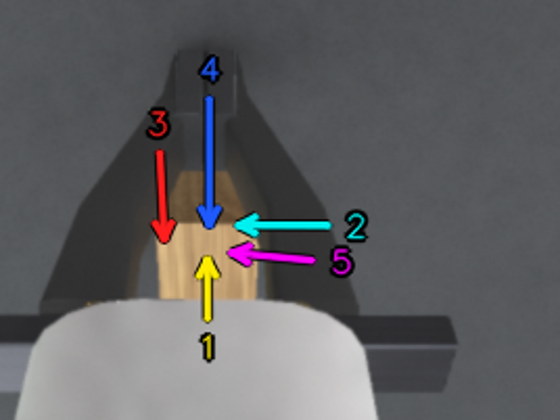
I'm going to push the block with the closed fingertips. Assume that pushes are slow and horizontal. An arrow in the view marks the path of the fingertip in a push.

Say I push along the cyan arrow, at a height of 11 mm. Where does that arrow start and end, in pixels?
From (327, 225) to (238, 225)

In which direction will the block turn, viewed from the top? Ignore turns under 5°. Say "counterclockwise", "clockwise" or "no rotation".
counterclockwise
